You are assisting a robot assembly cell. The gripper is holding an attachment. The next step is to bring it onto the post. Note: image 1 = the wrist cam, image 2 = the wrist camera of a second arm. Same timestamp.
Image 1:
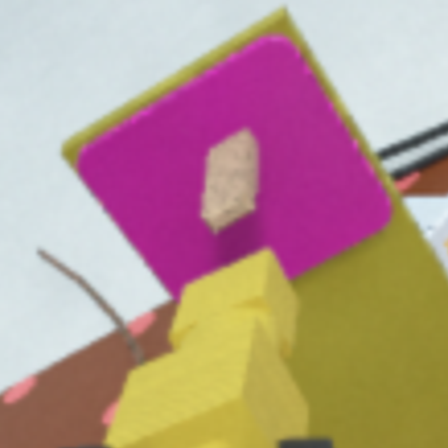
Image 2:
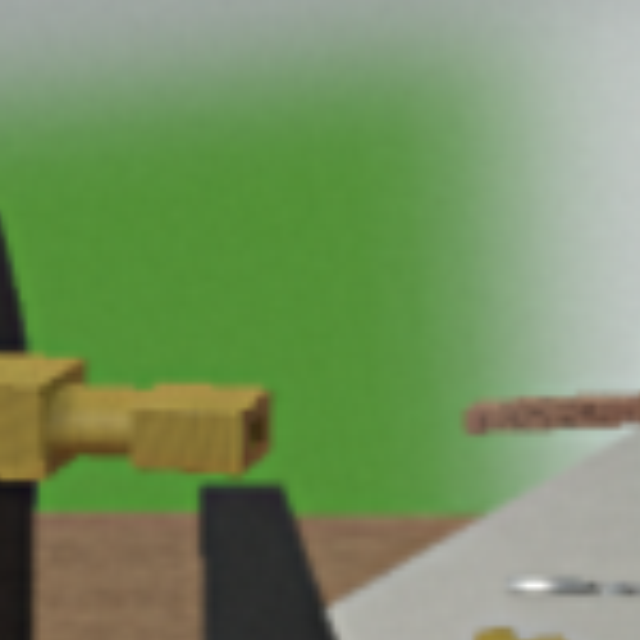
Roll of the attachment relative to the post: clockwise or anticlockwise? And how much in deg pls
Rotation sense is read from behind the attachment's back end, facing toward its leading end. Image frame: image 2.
5 deg clockwise
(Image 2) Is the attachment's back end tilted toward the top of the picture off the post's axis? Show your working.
Leading end at (257, 432)
30 mm back along its center line: (60, 419)
If it were straight, that would be at (61, 441)
The difference has a component of 22.7 px toward the top of the picture
At about 6.87 px/mm, that's 22.7 / 6.87 = 3.3 mm
Its back end leans asin(3.3 / 30) = 6° that way, so its leading end points toward the bottom of the picture
Final answer: yes
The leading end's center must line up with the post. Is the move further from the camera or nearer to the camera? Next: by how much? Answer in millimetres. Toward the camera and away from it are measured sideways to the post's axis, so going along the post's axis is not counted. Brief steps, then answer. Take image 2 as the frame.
Image 2: leading end at (257, 432), post at (467, 417)
Image 1: leading end at (242, 294), post at (228, 215)
Let g be the gap along the axis, d the offset away from image 2's camera, and s the offset downward in image 2
s ≈ 0.6 mm
In image 2 it looks 29.6 mm out along the axis: 0.98 g - 0.2 d = 29.6
In image 1 it looks 10.8 mm out along the axis: 0.43 g + 0.66 d + 0.62 s = 10.8
Solving: g = 29.5 mm, d = -3.4 mm
Final answer: 3.4 mm further
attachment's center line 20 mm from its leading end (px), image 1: (228, 356)
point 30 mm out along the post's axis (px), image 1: (221, 307)
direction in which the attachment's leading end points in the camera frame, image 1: [0.00, -0.53, 0.85]
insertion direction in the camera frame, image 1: [-0.06, -0.60, 0.79]
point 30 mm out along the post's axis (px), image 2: (261, 427)
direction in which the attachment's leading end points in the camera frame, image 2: [0.95, 0.08, -0.29]
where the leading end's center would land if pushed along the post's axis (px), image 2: (462, 422)
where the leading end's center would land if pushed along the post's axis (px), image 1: (246, 205)
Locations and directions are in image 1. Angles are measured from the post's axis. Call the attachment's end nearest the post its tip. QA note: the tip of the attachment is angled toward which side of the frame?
Right
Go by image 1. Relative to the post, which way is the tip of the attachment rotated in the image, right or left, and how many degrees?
Right, 4 degrees
